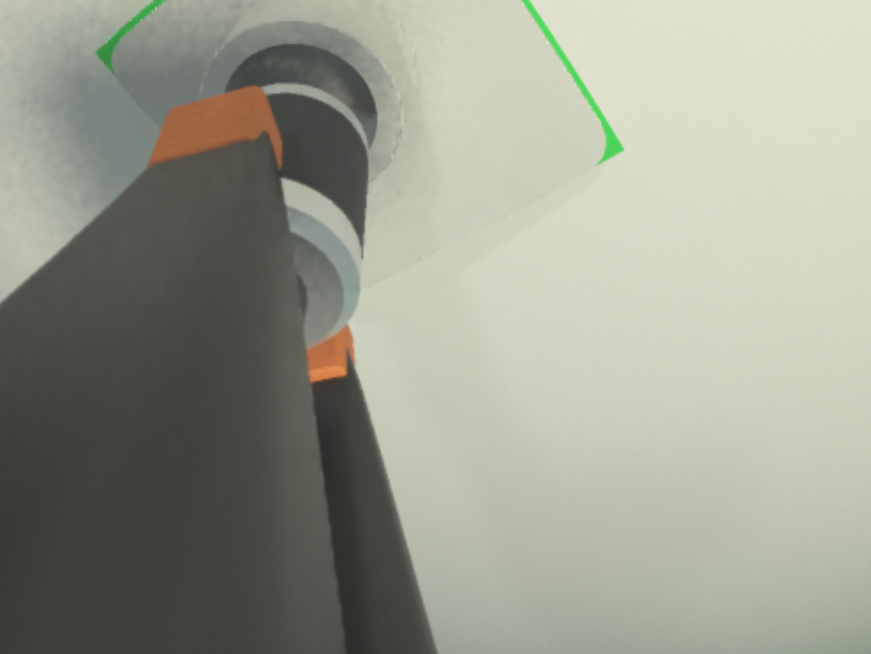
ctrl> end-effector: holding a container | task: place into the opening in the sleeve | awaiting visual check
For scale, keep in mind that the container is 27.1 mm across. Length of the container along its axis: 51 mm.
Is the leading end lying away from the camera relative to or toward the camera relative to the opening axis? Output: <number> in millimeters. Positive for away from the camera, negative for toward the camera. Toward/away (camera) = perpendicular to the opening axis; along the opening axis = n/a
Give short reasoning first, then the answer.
Leading end at (293, 148), opening at (298, 116)
Gap along the axis ≈ 12.2 mm
Pushed straight in, it lands at (305, 115)
Its miss has a component of 2.8 px toward the camera
Scale that way ≈ 4.5 px/mm
Offset = 2.8 / 4.5 = 0.6 mm
Answer: -0.6
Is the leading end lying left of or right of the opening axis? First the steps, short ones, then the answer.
Leading end at (293, 148), opening at (298, 116)
Gap along the axis ≈ 12.2 mm
Pushed straight in, it lands at (305, 115)
Its miss has a component of 5.6 px right
Scale that way ≈ 5.21 px/mm
Offset = 5.6 / 5.21 = 1.1 mm
Answer: right
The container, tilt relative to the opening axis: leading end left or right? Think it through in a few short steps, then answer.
Leading end at (293, 148)
10 mm back along its center line: (285, 177)
If it were straight, that would be at (282, 179)
The difference has a component of 2.9 px right
At about 6.05 px/mm, that's 2.9 / 6.05 = 0.5 mm
Its rear end leans asin(0.5 / 10) = 3° that way, so its leading end points left
Answer: left
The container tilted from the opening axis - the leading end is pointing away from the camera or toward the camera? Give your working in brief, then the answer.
If it were straight, the container would be seen about 33° from end-on
It's seen about 30° from end-on
Its rear end leans 33 - 30 = 3° toward the camera, so its leading end points away from the camera
Answer: away
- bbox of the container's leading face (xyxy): [229, 89, 358, 202]
